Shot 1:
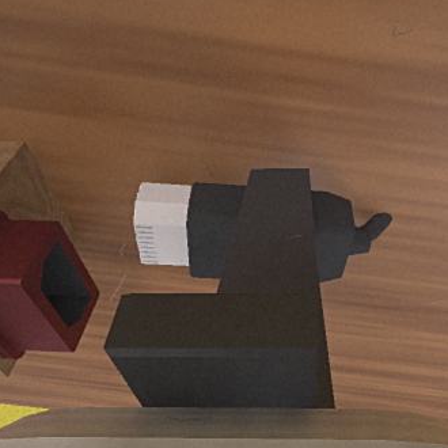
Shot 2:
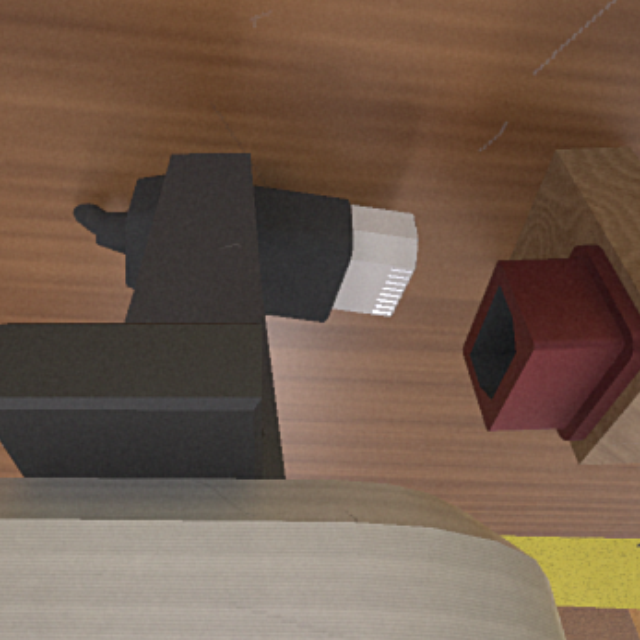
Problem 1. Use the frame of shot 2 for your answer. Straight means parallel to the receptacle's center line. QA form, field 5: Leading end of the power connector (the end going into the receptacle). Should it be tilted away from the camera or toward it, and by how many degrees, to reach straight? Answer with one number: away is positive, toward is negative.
-4°
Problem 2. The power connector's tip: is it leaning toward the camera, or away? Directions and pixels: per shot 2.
away
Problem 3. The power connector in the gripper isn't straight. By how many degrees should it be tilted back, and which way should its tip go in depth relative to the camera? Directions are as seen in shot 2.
4°, tip toward the camera
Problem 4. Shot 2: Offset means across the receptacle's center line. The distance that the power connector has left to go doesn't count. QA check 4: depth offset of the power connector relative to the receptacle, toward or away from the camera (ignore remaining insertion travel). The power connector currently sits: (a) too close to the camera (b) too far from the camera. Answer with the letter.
b
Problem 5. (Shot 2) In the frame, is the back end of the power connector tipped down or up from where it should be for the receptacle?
up
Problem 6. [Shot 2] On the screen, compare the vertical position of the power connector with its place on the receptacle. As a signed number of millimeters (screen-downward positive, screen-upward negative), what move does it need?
+14.0 mm
